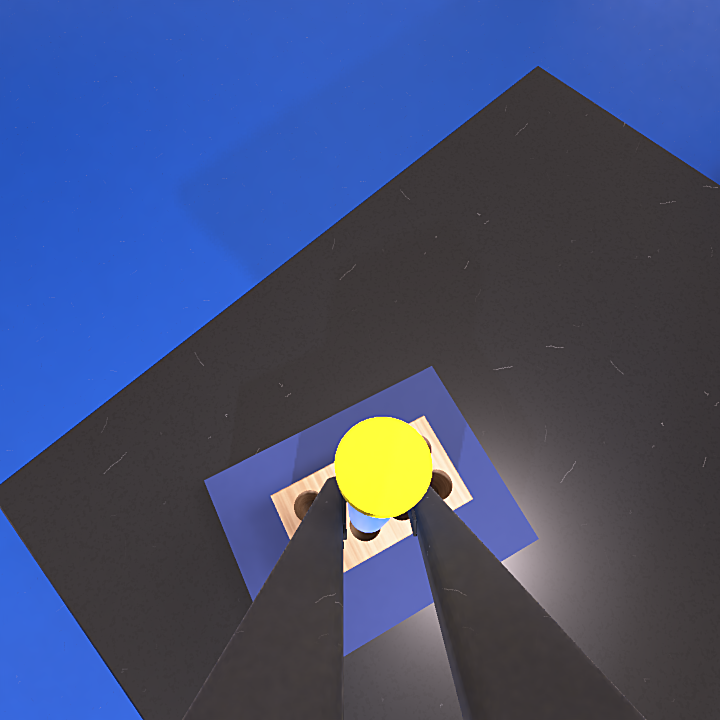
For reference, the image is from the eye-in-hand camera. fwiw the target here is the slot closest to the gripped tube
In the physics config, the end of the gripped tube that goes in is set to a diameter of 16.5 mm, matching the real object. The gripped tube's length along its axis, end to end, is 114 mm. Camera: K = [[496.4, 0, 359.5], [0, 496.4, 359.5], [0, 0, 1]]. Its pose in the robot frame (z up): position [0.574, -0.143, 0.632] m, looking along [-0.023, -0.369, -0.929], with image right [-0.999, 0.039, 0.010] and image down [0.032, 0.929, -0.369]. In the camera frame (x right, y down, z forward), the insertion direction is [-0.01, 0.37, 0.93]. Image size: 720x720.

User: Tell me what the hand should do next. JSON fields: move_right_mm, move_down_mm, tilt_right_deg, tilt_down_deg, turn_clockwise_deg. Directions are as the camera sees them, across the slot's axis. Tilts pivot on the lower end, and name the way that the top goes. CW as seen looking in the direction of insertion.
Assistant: {"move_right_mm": 0.4, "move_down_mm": 0.1, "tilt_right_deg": 0, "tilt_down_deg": 0, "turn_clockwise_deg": 0}
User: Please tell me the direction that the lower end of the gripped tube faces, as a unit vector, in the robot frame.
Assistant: [0.00, 0.00, -1.00]
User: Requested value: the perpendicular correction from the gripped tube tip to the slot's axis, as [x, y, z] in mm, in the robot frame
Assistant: [-0.4, 0.1, 0.0]
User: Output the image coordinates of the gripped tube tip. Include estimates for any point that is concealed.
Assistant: (368, 511)
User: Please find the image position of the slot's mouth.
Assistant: (365, 524)
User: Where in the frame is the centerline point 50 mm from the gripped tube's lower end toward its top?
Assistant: (372, 498)
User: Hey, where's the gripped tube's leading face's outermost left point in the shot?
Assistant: (350, 511)
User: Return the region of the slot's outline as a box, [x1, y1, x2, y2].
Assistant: [349, 508, 381, 541]
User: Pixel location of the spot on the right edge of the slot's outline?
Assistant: (381, 524)
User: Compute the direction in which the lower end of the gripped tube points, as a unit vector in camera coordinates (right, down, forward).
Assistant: [-0.01, 0.37, 0.93]
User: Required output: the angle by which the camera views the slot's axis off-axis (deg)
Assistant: 4°
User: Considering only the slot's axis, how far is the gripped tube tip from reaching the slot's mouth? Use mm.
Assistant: Hard to tell from nearly end-on: about 80 to 111 mm. A look from the side would help.
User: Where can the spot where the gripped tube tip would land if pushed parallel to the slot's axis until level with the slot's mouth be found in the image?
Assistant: (364, 524)
